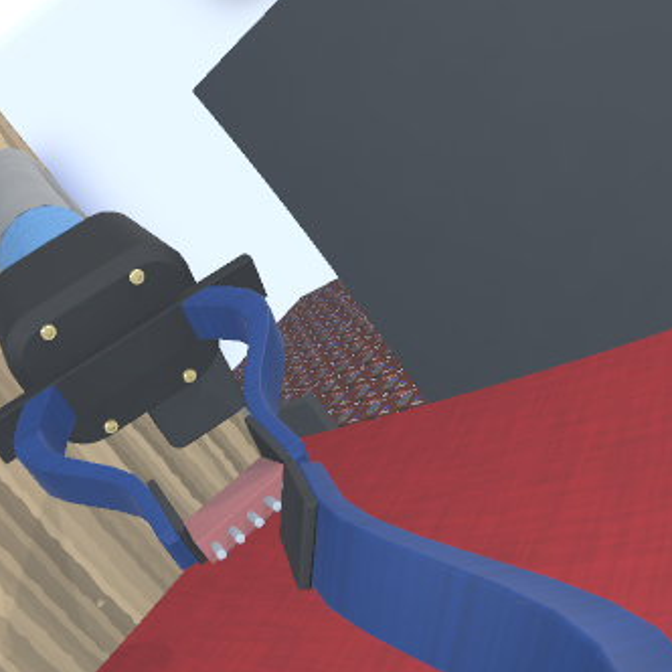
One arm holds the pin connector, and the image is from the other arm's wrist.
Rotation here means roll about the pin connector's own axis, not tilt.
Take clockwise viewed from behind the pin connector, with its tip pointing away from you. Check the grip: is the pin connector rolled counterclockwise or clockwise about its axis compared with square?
clockwise
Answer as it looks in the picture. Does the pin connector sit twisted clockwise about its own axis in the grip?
no
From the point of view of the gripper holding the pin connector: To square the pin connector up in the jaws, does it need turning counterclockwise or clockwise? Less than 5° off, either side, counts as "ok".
counterclockwise
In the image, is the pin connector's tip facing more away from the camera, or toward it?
toward
